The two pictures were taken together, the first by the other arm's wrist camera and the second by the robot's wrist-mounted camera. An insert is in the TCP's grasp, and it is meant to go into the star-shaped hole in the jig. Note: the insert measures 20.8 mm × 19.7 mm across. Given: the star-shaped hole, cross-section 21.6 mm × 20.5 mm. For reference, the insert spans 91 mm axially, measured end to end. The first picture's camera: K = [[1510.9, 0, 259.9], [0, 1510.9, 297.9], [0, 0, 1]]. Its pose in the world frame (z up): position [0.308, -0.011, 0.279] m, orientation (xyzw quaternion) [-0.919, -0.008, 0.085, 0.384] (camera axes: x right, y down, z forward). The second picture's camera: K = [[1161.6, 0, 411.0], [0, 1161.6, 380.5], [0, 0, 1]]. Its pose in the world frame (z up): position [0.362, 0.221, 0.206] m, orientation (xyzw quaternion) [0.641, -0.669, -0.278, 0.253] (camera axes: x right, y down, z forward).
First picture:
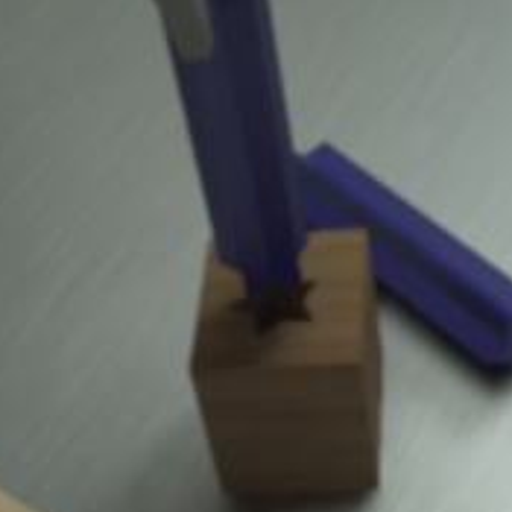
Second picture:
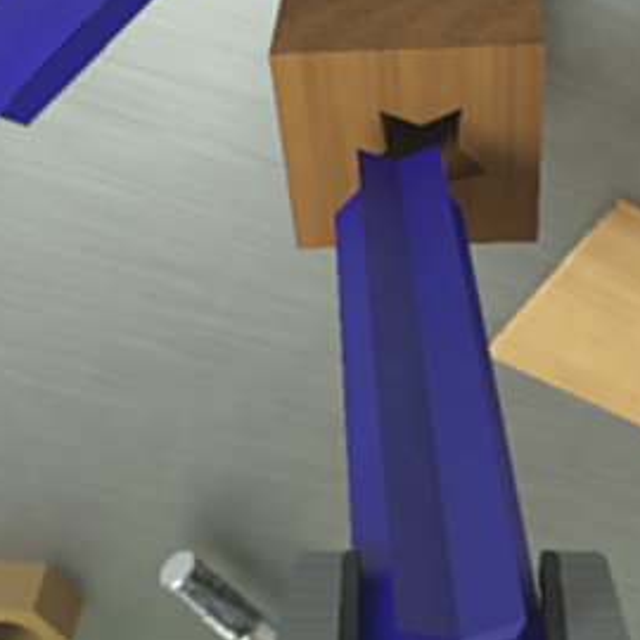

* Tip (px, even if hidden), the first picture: [267, 266]
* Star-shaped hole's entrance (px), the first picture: [276, 302]
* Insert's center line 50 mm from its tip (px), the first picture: [234, 101]
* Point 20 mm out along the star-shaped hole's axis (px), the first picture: [263, 237]
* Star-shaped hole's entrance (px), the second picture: [422, 157]
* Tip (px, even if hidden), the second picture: [397, 190]
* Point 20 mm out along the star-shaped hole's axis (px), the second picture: [421, 231]
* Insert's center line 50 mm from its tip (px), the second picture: [424, 405]
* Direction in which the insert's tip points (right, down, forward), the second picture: [-0.08, -0.67, 0.73]
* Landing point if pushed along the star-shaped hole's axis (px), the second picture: [398, 164]
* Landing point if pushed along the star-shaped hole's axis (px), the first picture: [272, 290]

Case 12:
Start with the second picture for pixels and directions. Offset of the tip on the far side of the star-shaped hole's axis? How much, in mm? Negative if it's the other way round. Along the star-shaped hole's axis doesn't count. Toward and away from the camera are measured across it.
1.5

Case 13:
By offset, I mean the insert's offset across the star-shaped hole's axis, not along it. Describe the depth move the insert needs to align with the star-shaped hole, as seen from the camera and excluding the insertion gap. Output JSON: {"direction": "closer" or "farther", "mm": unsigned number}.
{"direction": "closer", "mm": 1.5}

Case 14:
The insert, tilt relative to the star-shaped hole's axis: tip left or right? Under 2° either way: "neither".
Left

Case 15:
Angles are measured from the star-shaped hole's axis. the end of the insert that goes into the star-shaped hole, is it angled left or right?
left

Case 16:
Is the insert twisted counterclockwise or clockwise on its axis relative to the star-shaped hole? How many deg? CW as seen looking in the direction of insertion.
Clockwise, 2.9°

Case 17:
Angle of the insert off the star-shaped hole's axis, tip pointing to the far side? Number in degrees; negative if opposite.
1.8

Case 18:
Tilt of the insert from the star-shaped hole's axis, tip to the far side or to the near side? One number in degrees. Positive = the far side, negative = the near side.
1.8
